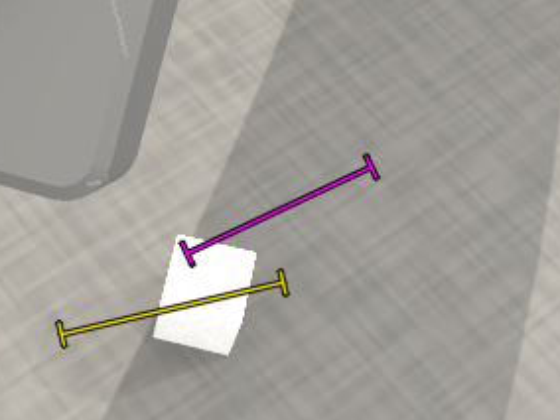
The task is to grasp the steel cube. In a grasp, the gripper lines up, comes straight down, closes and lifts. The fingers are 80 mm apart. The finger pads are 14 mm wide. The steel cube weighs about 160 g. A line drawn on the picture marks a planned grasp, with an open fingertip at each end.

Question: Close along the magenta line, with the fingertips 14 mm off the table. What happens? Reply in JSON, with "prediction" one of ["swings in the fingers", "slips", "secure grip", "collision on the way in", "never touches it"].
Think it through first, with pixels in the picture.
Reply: Open fingertips: (187, 253) and (371, 166)
Way in: a finger hits the steel cube at (199, 248).
Answer: {"prediction": "collision on the way in"}
